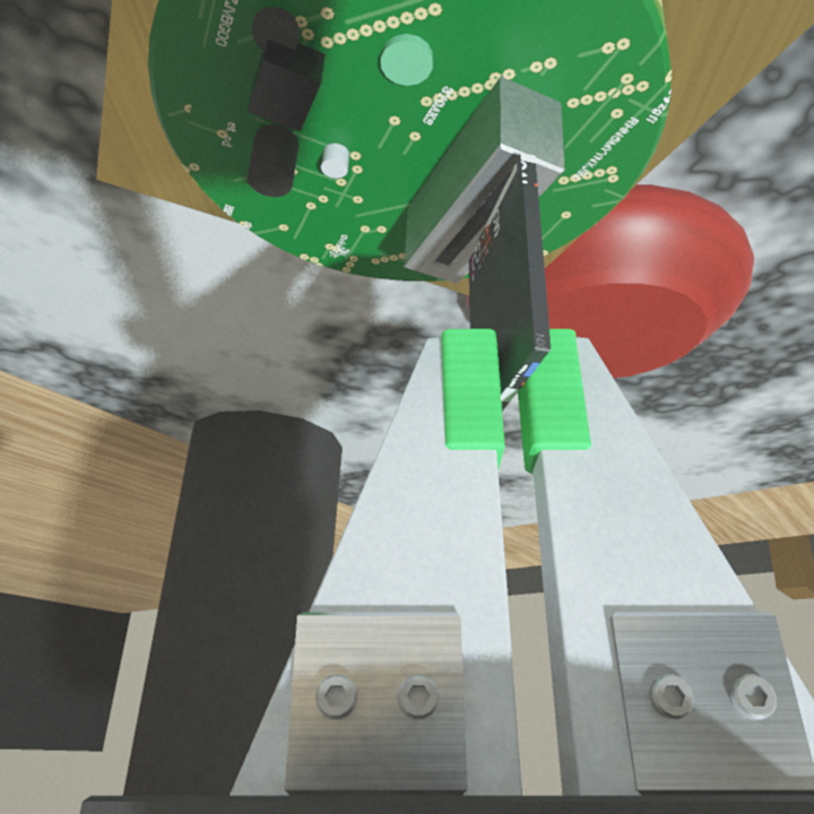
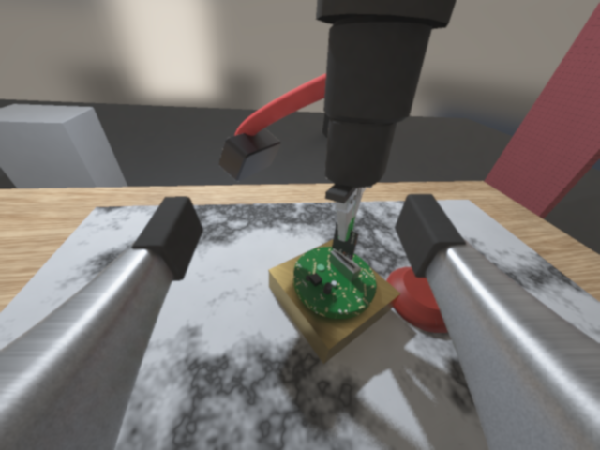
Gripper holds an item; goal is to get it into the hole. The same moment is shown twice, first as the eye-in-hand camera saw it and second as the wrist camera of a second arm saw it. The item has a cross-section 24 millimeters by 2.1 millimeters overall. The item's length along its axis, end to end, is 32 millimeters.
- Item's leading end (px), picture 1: [498, 212]

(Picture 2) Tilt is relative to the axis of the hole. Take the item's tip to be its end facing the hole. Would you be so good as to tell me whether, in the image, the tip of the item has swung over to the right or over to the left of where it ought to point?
It has swung 2.2° over to the right.

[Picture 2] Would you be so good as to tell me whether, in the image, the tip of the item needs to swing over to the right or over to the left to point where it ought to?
It needs to swing 2.2° over to the left.
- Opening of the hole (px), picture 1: [476, 225]
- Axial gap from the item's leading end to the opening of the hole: 2.1 mm

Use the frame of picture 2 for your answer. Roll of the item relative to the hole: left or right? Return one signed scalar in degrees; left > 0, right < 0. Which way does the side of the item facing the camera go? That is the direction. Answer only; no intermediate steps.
-11.5

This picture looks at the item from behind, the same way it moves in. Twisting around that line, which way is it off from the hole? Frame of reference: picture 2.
Counterclockwise.
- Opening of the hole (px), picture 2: [345, 259]

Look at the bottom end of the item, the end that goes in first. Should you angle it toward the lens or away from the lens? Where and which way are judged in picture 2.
away

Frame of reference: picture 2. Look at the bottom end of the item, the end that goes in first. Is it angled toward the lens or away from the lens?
toward
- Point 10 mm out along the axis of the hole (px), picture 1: [475, 276]

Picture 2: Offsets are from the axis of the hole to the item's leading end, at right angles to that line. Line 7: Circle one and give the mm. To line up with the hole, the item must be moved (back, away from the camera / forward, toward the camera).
Forward, toward the camera, 3.9 mm
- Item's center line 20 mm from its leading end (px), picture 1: [503, 320]
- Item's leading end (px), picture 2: [341, 254]
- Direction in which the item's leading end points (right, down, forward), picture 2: [-0.05, 0.80, 0.59]

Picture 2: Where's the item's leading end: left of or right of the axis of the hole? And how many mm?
5.1 mm left

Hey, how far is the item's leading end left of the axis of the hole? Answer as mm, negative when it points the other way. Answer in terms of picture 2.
5.1
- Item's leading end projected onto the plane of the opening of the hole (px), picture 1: [498, 201]

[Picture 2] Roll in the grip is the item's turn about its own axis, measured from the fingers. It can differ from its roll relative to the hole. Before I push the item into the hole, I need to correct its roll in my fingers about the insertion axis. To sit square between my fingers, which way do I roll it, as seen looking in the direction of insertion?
Counterclockwise

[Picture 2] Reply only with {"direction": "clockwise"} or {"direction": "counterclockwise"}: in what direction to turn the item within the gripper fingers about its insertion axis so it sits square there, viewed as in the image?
{"direction": "counterclockwise"}
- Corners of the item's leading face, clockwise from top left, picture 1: [521, 152], [535, 155], [480, 262], [468, 260]
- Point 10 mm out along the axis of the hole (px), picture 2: [347, 252]
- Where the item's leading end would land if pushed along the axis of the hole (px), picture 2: [341, 255]

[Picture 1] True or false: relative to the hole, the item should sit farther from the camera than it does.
True

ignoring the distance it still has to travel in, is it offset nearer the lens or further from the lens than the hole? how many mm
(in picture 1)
nearer the lens, 5.4 mm
